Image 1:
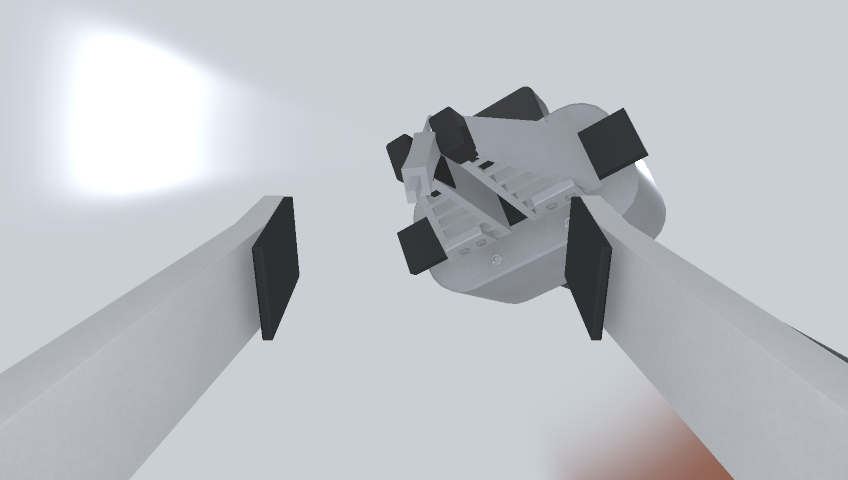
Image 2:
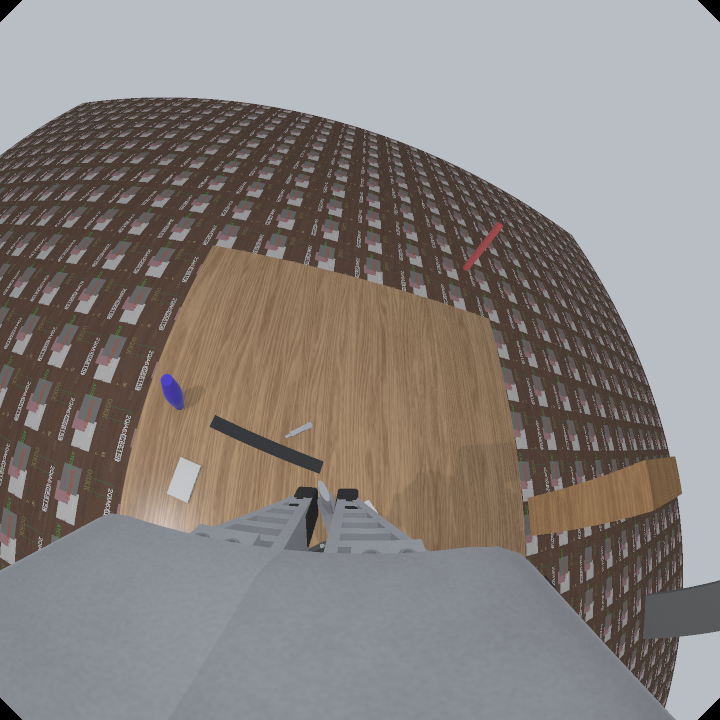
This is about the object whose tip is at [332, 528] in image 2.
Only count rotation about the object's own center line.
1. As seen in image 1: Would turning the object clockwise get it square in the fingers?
no
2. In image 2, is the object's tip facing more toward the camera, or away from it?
away
